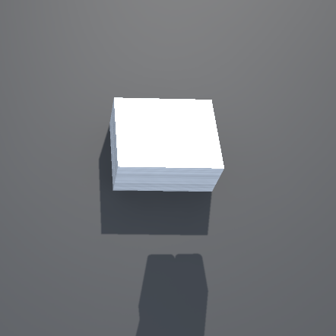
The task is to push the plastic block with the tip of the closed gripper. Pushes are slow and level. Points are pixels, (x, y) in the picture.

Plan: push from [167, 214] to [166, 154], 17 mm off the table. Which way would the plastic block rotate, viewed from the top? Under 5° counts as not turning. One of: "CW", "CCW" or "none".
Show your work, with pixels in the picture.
In the picture, it goes mostly up.
The center of mass is at [162, 144]. Projected to the push's height, it's at [164, 138].
The push's line passes through the center of mass.
Pushing up, through the center of mass, slides it with almost no turn.
Answer: none
